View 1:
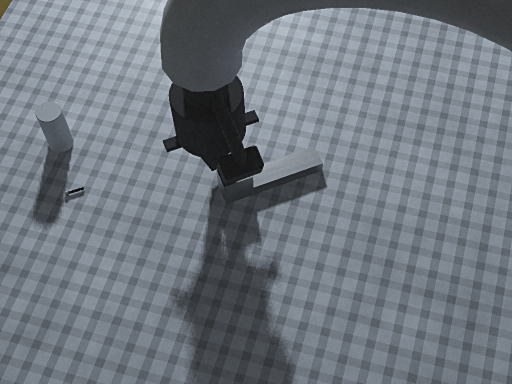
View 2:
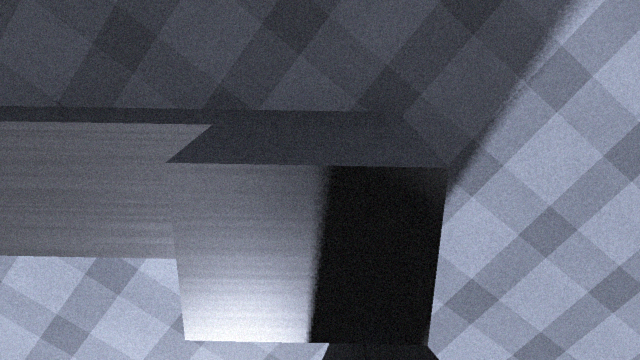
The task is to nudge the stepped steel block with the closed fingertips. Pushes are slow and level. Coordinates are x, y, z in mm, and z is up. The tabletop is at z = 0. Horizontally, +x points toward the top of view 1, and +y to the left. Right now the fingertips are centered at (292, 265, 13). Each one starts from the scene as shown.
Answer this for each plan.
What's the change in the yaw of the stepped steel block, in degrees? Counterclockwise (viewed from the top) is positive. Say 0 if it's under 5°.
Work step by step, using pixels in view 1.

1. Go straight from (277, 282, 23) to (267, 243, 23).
Center of mass: (260, 175)
Path: (199, 173) to (234, 180)
Looking along the push, its line passes 18 mm right of the center of mass.
Pushing on the right turns it counterclockwise.
Answer: 11

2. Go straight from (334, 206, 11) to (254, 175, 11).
Center of mass: (260, 175)
Path: (268, 136) to (297, 195)
Looking along the push, its line passes 29 mm left of the center of mass.
Pushing on the left turns it clockwise.
Answer: -50

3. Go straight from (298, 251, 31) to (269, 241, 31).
Center of mass: (260, 175)
Path: (227, 152) to (236, 174)
Looking along the push, its line passes 28 mm right of the center of mass.
Pushing on the right turns it counterclockwise.
Answer: 16

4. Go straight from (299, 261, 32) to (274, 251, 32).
Center of mass: (260, 175)
Path: (218, 152) to (226, 170)
Looking along the push, its line passes 35 mm right of the center of mass.
Pushing on the right turns it counterclockwise.
Answer: 8

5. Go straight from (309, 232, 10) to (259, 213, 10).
Center of mass: (260, 175)
Path: (245, 155) to (262, 192)
Looking along the push, its line passes 5 mm right of the center of mass.
Pushing on the right turns it counterclockwise.
Answer: 23

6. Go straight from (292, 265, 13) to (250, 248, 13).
Center of mass: (260, 175)
Path: (216, 166) to (229, 198)
Looking along the push, its line passes 41 mm right of the center of mass.
Pushing on the right turns it counterclockwise.
Answer: 30
